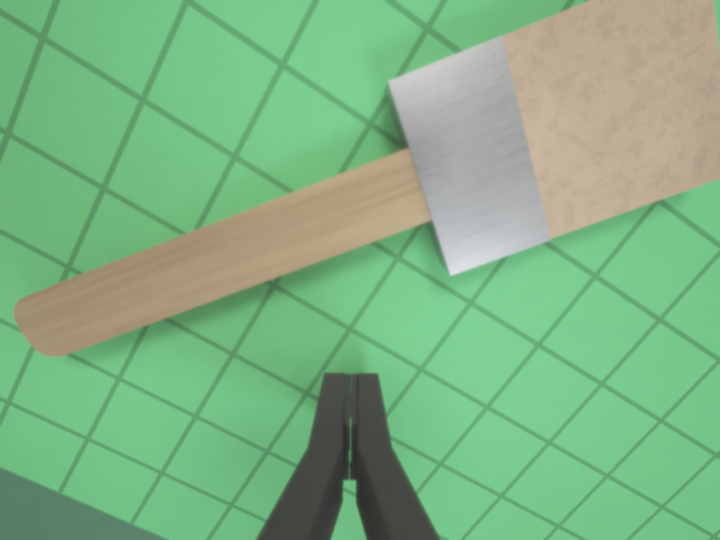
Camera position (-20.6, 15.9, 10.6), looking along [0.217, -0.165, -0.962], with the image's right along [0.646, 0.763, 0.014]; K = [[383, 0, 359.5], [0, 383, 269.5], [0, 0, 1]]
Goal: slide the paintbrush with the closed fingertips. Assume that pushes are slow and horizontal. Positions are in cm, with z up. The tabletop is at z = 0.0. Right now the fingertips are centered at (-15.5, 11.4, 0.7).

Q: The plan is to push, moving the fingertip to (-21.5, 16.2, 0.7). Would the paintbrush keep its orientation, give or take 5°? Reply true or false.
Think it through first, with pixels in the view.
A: The push goes from (350, 402) to (339, 126).
In the view, it goes mostly up.
The center of mass is at (415, 184).
The push's line passes left of the center of mass.
Pushing up, left of the center of mass, turns it clockwise.
Answer: false

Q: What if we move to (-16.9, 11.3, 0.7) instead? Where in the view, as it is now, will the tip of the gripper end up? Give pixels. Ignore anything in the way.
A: (317, 371)

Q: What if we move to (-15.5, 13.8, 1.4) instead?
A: (419, 367)
